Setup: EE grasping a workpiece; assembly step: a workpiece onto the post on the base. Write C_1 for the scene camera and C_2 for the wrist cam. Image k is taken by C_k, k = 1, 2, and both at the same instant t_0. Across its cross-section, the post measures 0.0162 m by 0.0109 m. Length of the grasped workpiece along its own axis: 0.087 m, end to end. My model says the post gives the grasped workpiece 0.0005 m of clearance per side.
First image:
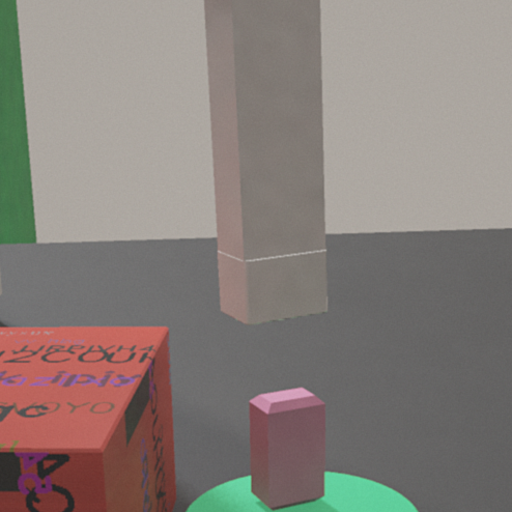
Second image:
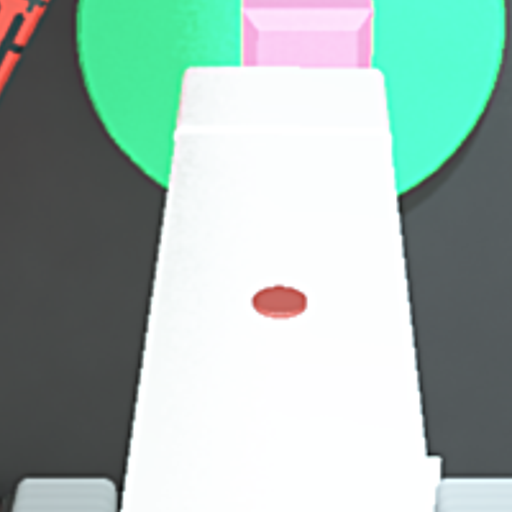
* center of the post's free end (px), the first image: [286, 395]
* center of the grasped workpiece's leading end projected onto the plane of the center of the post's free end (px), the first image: [274, 397]
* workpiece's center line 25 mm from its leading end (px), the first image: [269, 209]
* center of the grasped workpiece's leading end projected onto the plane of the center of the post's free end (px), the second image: [278, 56]
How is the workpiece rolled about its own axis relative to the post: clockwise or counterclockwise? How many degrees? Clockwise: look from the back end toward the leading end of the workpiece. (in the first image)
0.0°
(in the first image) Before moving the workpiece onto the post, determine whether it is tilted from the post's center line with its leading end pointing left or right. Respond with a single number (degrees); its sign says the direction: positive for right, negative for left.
1.5
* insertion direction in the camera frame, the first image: [0.02, 0.95, 0.30]
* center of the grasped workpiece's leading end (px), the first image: [273, 311]
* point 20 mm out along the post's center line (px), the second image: [313, 125]
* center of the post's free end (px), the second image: [307, 55]
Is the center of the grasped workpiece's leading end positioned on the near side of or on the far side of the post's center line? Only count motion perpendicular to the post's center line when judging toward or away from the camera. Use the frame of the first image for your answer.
near side
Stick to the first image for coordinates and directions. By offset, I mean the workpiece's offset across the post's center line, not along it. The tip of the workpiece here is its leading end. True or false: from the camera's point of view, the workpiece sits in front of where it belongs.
True
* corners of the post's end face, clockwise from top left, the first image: [259, 394], [301, 387], [314, 395], [271, 402]
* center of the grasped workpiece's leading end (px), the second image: [282, 135]
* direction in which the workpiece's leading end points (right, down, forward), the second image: [0.03, -0.42, 0.91]
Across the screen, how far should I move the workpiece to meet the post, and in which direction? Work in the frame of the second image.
3.5 mm to the right
